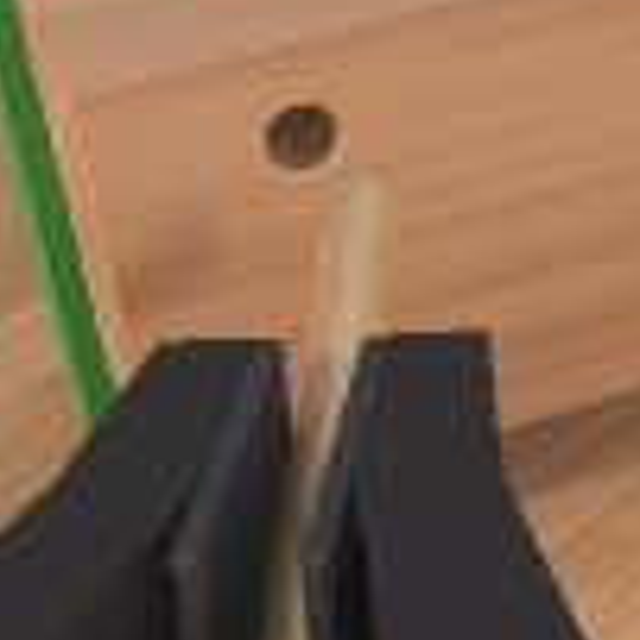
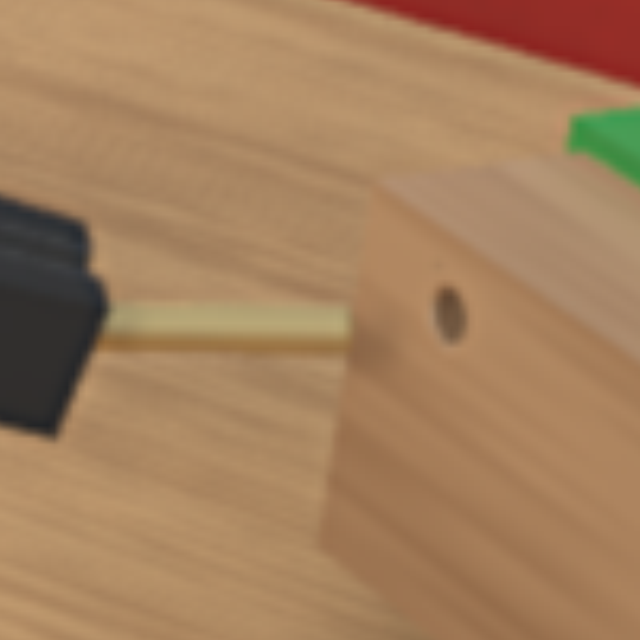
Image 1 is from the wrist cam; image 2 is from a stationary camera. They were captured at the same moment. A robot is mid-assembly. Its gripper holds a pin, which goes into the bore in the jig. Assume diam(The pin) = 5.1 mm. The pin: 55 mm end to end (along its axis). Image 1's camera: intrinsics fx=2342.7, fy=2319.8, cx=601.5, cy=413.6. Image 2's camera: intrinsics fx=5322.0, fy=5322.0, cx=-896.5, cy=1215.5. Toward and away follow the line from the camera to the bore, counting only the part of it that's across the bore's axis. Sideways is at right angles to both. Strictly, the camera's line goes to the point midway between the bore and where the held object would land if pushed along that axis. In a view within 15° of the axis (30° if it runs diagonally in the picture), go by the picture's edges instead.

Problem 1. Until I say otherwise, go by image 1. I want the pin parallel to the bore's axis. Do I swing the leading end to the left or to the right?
left
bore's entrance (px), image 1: [302, 140]
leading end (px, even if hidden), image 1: [365, 202]
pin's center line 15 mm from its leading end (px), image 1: [348, 319]
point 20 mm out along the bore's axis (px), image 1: [379, 264]
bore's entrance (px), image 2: [447, 317]
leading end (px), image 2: [349, 330]
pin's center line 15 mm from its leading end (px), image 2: [202, 327]
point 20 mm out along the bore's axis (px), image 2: [278, 341]
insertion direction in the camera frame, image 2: [0.94, -0.17, 0.30]
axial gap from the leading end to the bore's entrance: 12.6 mm
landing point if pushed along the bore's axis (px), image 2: [456, 314]
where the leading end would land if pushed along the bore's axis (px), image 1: [317, 127]
